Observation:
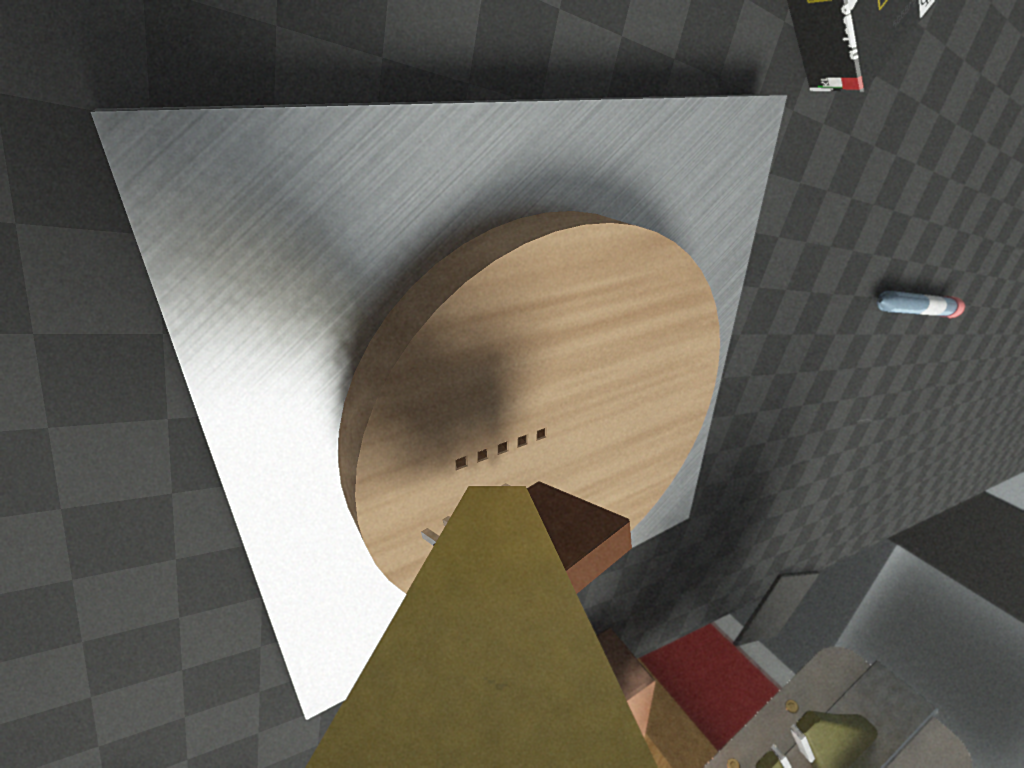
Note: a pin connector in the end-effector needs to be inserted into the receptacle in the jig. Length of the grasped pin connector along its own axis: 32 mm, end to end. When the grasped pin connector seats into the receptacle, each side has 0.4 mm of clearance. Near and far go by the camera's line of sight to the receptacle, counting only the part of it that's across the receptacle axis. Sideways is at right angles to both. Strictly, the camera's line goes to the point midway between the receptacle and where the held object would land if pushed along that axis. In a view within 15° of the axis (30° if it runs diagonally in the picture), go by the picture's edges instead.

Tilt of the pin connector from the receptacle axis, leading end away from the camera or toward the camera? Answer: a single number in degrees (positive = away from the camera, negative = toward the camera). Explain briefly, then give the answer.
If it were straight, the pin connector would be seen about 49° from end-on
It's seen about 43° from end-on
Its back end leans 49 - 43 = 6° toward the camera, so its leading end points away from the camera
Answer: 6

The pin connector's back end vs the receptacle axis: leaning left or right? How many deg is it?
Right, 17°

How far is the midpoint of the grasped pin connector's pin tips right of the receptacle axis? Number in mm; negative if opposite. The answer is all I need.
-14.2
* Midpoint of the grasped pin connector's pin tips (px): (466, 509)
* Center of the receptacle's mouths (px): (503, 447)
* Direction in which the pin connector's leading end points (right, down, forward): [-0.65, -0.15, 0.74]
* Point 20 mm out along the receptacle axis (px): (555, 502)
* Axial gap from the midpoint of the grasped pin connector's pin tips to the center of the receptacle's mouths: 6.5 mm
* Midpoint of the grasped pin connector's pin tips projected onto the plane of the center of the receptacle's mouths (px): (452, 490)
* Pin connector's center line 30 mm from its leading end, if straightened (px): (549, 621)
